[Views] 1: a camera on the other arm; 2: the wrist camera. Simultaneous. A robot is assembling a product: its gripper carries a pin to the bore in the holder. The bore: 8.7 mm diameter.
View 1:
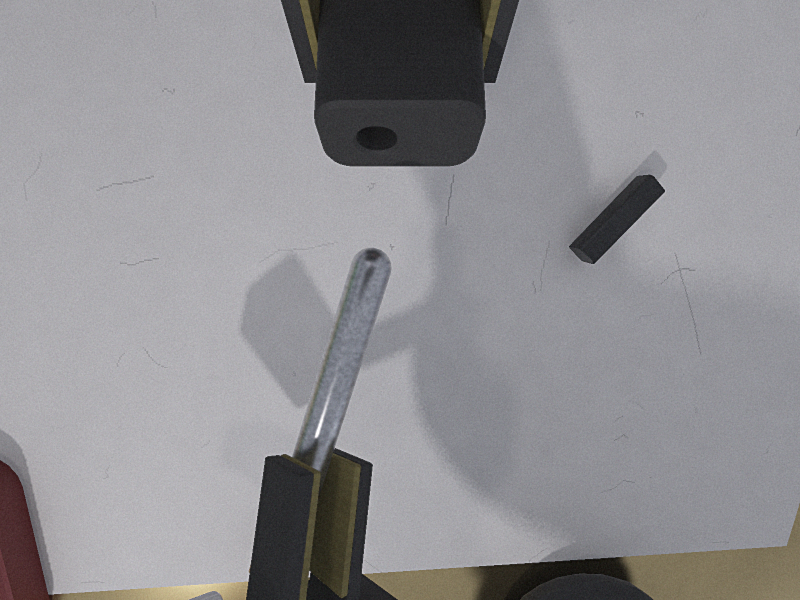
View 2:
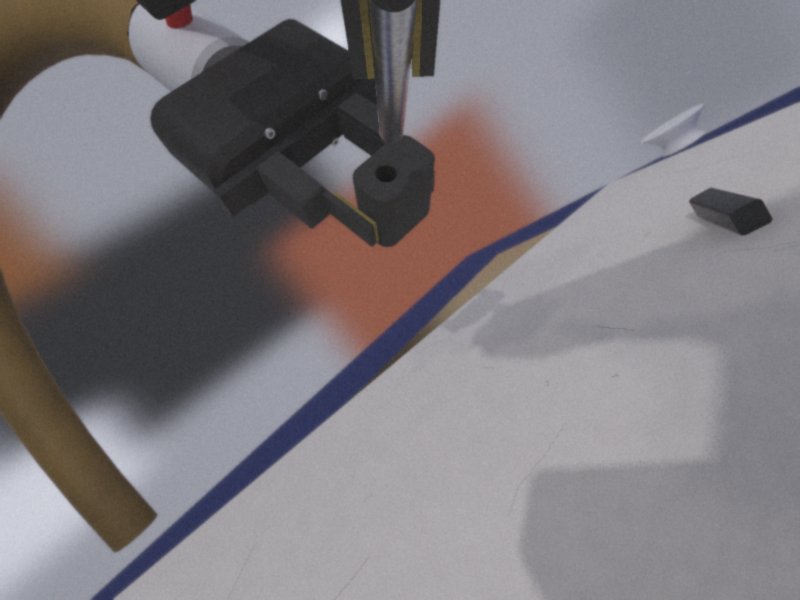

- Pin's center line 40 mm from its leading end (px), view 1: [322, 424]
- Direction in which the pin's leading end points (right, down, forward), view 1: [0.31, -0.94, -0.14]
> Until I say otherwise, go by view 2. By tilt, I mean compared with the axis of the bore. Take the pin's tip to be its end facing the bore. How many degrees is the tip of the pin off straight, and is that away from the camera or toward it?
27°, away from the camera
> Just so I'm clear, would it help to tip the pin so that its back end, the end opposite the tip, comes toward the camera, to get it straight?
No
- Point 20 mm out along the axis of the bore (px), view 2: [384, 134]
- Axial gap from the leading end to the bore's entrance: 22 mm
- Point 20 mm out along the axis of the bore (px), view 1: [375, 232]
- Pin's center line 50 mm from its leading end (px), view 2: [392, 60]
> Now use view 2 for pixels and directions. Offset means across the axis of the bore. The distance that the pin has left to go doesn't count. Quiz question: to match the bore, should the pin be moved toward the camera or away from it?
Away from it
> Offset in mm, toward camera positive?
2 mm
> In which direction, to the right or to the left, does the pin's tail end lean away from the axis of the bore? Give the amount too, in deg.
Right, 1°
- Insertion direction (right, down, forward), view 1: [0.00, -0.98, 0.21]
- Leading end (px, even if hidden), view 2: [391, 134]
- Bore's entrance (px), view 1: [376, 141]
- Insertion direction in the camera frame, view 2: [0.01, 0.38, 0.92]
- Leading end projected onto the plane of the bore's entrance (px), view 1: [378, 151]
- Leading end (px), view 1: [377, 248]
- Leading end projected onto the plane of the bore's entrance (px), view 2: [392, 177]
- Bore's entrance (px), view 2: [386, 172]
